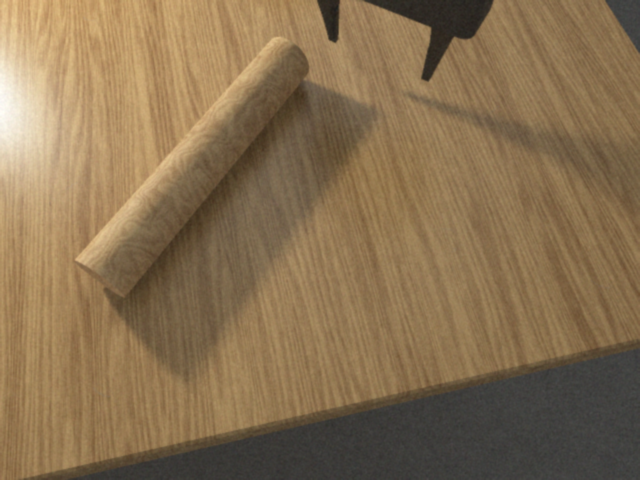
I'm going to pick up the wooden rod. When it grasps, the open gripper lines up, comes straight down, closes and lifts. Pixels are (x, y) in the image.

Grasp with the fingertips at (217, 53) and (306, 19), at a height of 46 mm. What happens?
The fingers miss it, and close on air.
